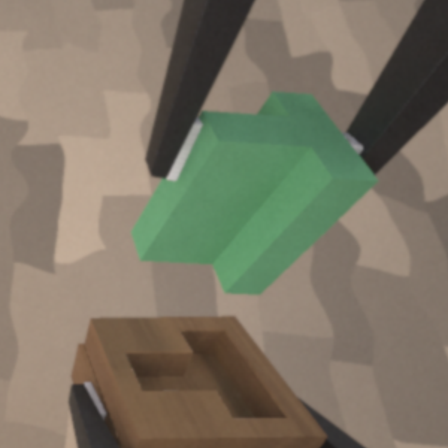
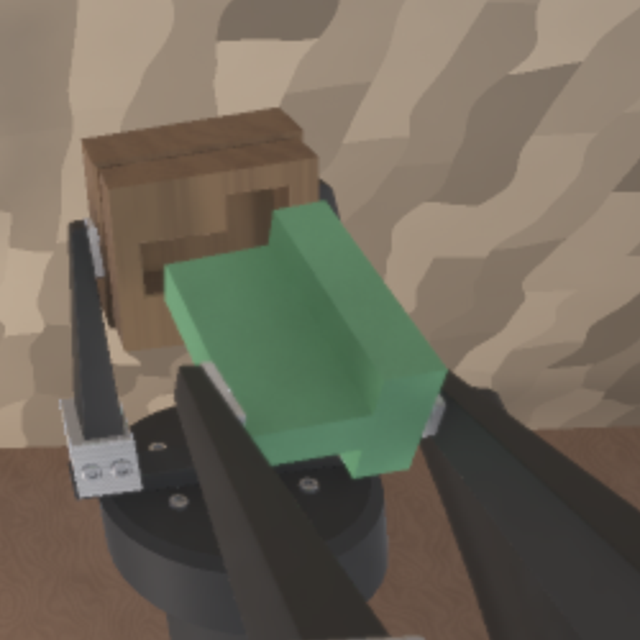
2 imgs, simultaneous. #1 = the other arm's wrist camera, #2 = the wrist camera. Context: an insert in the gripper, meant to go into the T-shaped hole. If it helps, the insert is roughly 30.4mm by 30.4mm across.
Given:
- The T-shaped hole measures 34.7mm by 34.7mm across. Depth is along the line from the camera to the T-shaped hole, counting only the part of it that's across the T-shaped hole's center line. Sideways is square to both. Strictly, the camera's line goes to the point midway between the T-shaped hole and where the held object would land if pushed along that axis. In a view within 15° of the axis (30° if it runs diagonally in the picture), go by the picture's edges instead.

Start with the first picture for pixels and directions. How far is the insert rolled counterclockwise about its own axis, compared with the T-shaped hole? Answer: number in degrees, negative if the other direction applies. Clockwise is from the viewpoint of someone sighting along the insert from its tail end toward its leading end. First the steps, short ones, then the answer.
Across its leading end, its midline runs from (135, 246) to (239, 251)
Matched to the T-shaped hole, that would run from (135, 246) to (239, 251)
So it's rolled about 0°
Answer: 0
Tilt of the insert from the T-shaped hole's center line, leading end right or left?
Left
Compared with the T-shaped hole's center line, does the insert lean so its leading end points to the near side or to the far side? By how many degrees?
Far side, 12°
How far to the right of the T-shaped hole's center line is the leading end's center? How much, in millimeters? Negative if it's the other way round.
-12.6
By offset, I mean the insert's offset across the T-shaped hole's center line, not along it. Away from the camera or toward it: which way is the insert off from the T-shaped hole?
away
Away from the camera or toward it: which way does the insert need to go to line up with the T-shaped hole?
toward
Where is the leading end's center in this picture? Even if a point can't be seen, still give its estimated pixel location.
(187, 248)
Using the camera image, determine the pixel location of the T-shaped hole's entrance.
(193, 369)
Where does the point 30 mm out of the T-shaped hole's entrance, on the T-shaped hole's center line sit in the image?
(228, 287)
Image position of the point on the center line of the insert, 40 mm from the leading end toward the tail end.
(275, 131)
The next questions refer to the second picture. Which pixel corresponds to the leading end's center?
(239, 268)
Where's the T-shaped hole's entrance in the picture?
(215, 260)
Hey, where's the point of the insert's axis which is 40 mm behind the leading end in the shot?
(334, 436)
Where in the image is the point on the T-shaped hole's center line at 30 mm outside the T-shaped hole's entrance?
(258, 330)
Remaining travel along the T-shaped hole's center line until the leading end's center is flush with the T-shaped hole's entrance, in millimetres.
31.0 mm
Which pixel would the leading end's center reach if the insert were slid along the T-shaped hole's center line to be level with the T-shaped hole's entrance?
(196, 201)
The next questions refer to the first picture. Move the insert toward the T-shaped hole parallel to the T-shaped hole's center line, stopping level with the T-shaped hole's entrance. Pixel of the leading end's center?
(159, 330)
